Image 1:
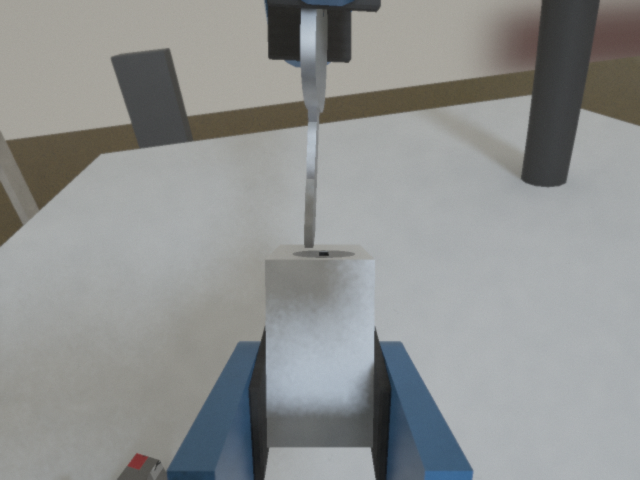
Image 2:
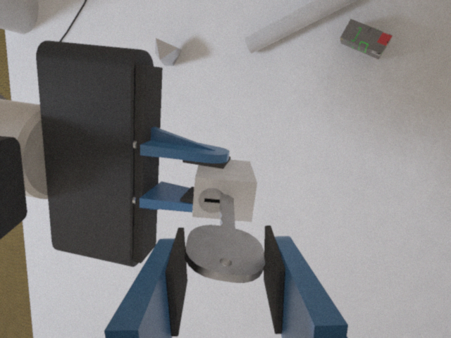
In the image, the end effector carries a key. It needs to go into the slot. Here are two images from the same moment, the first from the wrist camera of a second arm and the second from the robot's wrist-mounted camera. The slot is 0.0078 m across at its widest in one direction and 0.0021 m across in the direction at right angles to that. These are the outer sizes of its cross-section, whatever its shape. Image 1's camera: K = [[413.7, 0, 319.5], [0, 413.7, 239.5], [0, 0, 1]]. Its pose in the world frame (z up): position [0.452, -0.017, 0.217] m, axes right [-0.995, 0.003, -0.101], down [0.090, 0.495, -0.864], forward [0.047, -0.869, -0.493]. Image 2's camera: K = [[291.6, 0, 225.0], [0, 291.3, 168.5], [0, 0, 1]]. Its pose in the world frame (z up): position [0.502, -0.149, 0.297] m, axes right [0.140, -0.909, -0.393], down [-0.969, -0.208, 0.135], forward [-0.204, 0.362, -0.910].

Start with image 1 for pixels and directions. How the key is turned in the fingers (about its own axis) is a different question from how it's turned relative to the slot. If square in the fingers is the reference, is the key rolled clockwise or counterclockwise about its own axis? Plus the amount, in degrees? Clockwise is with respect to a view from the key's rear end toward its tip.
clockwise, 12°
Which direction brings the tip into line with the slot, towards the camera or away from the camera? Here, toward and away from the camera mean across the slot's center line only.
towards
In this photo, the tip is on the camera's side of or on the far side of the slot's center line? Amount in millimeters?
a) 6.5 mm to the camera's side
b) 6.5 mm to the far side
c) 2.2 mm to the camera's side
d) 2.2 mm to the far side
b
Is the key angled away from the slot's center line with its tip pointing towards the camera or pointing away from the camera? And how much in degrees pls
away, 1°
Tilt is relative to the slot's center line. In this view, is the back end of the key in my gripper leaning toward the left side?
No
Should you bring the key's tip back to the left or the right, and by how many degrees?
The right, 2°
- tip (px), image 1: (309, 247)
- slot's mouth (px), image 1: (323, 253)
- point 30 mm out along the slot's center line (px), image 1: (323, 112)
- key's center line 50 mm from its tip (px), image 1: (316, 22)
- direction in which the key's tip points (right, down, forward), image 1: [-0.04, 0.99, 0.10]
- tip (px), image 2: (225, 196)
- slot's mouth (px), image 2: (212, 200)
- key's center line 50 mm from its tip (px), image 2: (225, 259)
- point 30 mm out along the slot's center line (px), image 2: (209, 231)
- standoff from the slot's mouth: 0.7 mm
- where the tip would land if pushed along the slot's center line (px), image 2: (225, 195)
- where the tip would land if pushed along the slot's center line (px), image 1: (309, 250)
